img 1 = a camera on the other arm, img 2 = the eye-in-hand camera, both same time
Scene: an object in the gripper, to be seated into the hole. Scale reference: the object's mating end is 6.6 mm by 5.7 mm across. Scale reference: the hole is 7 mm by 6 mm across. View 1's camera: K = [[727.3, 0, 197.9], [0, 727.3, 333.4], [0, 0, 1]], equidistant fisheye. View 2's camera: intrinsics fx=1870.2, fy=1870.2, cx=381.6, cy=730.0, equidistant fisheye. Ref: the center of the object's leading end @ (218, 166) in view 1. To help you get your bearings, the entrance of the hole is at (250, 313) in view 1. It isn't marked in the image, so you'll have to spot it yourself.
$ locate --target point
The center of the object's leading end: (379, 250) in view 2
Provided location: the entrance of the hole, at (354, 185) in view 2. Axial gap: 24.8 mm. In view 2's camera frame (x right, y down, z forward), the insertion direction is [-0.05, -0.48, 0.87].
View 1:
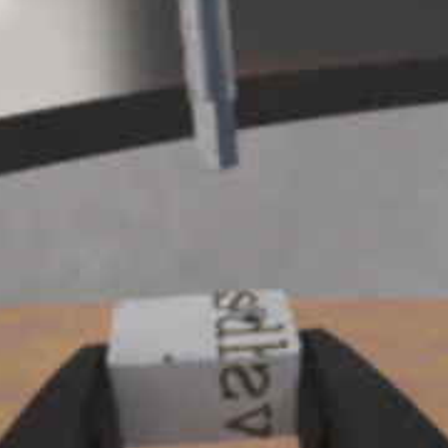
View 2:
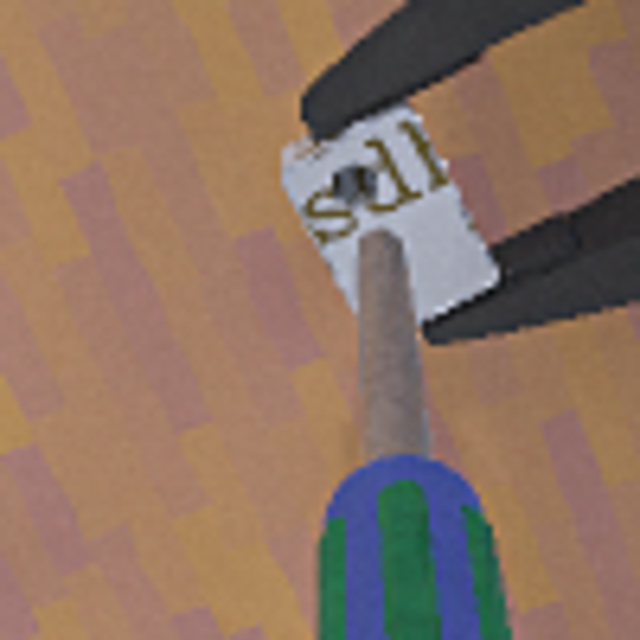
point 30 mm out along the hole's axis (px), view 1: (242, 129)
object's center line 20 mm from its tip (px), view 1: (205, 29)
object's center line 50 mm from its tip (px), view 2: (392, 394)
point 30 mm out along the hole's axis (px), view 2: (364, 236)
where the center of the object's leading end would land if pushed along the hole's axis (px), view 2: (370, 206)
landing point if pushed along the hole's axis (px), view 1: (227, 317)
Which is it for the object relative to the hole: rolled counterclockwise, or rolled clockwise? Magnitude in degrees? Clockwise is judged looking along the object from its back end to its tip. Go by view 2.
clockwise, 1°
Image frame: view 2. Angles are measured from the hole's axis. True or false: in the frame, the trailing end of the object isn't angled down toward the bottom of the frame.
False
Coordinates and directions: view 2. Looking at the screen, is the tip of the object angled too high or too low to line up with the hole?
Too high
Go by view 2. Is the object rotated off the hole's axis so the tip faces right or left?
right
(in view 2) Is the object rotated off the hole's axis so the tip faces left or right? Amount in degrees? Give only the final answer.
right, 2°
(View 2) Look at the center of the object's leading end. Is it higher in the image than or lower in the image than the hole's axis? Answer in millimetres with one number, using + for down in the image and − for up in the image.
3.0
